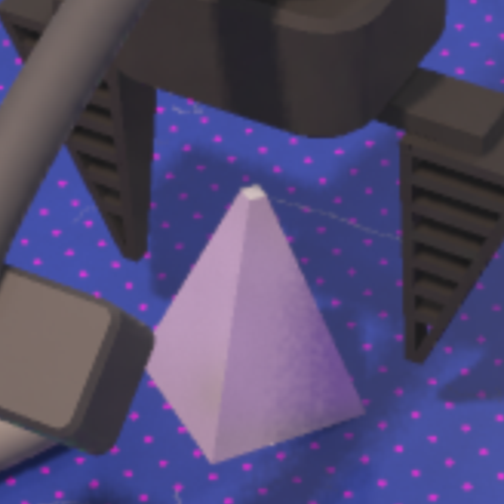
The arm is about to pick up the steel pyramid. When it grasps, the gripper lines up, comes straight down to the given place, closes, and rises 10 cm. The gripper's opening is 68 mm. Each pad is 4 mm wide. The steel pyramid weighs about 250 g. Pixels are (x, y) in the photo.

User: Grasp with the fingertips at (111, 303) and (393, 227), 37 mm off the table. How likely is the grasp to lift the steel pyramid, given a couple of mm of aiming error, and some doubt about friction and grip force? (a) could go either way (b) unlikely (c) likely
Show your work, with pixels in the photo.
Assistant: Way in: clear.
The fingers overlap it by 21 mm from their tips.
Width at the pads: 16 mm
Once gripped, the pads press on it about 15° from head-on.
Weight: about 250 g
Center of mass: (251, 333), 0 mm horizontally from the middle of where it's gripped
The pads can hold that.
Answer: c
